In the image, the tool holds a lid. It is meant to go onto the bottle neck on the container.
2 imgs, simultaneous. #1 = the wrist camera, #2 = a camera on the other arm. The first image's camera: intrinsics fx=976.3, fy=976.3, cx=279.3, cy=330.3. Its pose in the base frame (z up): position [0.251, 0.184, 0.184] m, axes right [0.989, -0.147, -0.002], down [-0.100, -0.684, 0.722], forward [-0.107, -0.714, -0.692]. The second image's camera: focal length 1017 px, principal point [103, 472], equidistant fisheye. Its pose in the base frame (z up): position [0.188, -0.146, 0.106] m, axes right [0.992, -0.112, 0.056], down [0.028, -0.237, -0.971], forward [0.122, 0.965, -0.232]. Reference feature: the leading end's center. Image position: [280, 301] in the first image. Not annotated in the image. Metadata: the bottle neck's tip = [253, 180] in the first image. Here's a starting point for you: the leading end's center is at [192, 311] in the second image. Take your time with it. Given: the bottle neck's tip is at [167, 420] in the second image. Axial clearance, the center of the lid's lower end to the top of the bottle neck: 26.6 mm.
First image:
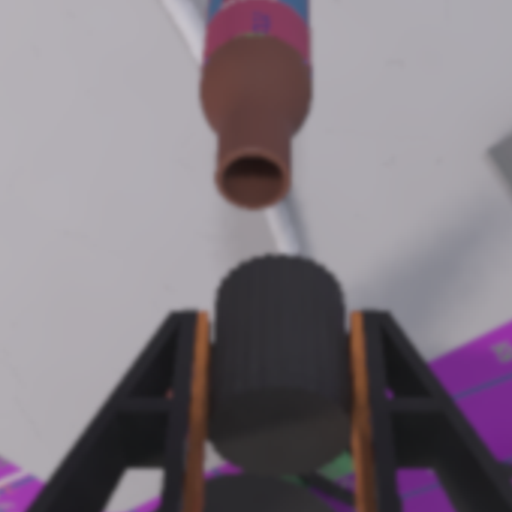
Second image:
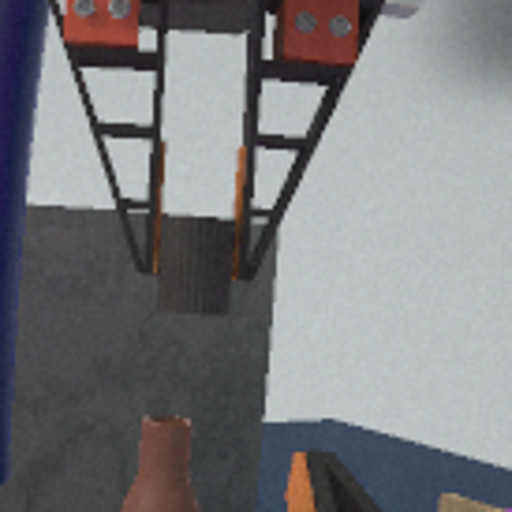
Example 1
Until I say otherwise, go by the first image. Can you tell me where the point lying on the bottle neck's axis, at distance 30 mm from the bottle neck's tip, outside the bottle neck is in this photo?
[248, 319]

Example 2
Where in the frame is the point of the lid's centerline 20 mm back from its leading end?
[279, 416]

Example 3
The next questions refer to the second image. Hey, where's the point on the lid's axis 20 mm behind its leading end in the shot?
[197, 228]

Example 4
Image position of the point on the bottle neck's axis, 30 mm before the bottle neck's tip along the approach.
[175, 296]

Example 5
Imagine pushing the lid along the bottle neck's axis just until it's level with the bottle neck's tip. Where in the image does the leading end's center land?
[184, 421]

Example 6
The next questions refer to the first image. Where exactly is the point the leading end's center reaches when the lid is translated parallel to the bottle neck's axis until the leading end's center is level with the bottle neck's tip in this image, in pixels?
[280, 180]

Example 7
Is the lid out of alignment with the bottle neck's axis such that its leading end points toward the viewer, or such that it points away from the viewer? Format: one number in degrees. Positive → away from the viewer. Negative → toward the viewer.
0
